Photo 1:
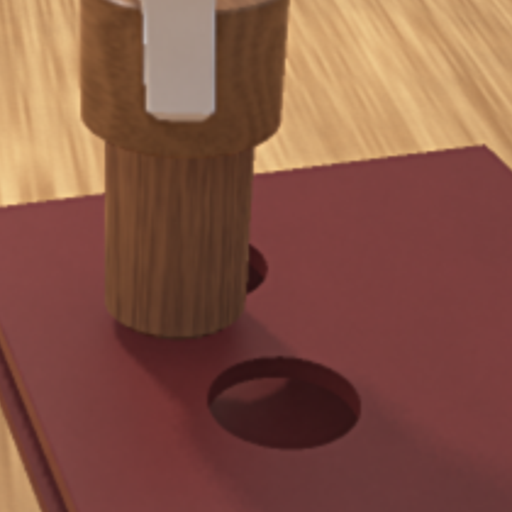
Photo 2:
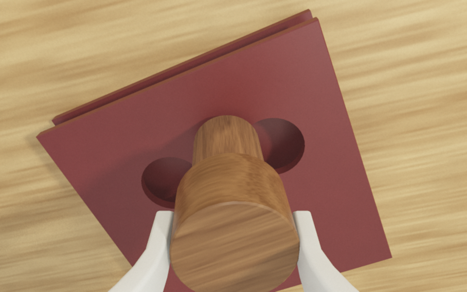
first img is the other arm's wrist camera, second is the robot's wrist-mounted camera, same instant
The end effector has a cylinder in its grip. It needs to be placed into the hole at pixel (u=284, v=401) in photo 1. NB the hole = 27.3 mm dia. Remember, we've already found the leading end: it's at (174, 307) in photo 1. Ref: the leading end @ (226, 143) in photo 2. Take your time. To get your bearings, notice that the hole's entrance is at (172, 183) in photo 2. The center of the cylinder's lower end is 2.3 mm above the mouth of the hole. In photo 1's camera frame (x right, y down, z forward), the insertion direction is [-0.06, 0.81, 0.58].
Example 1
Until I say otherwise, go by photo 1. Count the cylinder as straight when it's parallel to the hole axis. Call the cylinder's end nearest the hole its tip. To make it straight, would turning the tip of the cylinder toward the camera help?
No

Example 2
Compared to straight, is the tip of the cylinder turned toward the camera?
Yes
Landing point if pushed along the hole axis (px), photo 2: (226, 140)
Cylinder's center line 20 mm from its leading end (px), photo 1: (177, 212)
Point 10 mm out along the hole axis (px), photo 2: (169, 197)

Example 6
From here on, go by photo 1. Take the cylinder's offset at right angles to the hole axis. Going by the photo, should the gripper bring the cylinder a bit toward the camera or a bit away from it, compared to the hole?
A bit toward the camera, 24.4 mm.

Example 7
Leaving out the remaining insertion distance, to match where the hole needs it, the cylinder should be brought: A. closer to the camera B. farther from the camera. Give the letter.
A
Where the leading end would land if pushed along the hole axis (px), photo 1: (174, 317)
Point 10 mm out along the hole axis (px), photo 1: (288, 355)
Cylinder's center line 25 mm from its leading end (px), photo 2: (229, 176)
